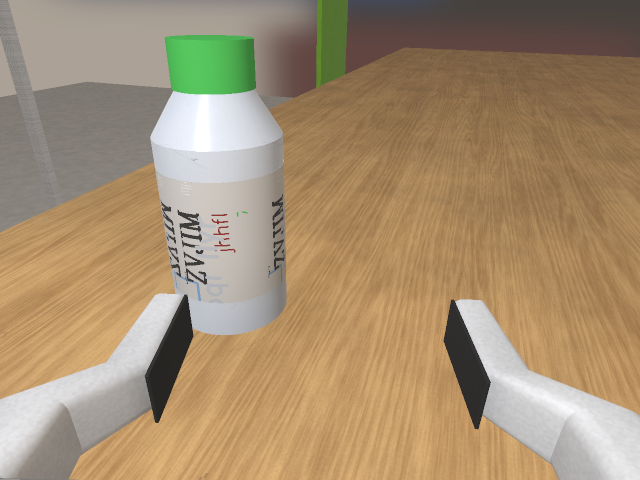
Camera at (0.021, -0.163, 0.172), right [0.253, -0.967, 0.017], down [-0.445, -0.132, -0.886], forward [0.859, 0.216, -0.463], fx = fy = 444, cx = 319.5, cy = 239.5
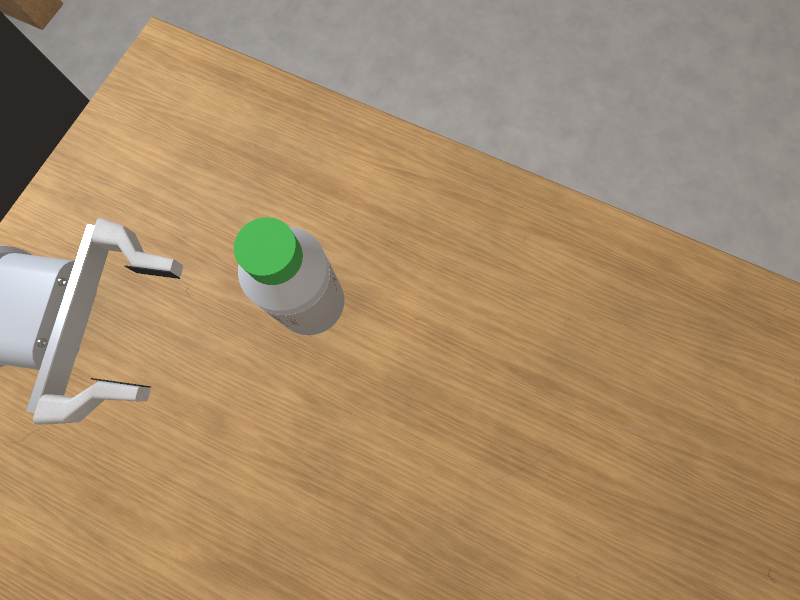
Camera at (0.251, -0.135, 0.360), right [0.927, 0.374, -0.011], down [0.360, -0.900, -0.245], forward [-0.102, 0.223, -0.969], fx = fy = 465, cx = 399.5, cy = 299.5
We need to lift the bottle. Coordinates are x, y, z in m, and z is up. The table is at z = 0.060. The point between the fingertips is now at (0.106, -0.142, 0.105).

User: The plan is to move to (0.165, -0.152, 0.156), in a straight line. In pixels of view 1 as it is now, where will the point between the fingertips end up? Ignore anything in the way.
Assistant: (402, 72)

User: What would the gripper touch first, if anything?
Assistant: Nothing
